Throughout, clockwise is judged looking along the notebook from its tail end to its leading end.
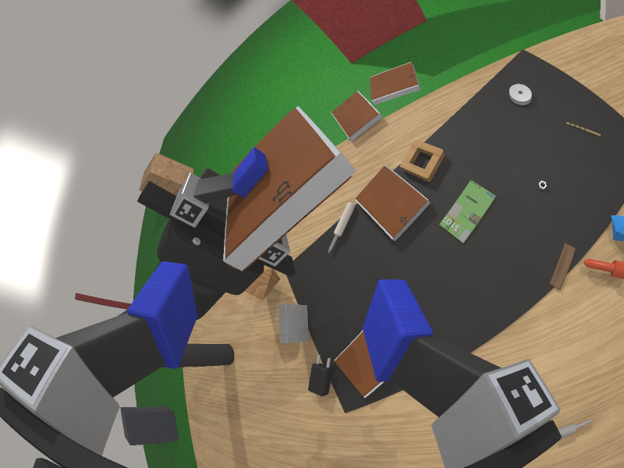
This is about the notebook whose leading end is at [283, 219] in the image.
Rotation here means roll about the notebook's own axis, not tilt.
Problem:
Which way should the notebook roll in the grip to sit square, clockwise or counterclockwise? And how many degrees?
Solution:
4.8 degrees clockwise

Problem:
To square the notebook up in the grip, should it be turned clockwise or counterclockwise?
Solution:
Clockwise
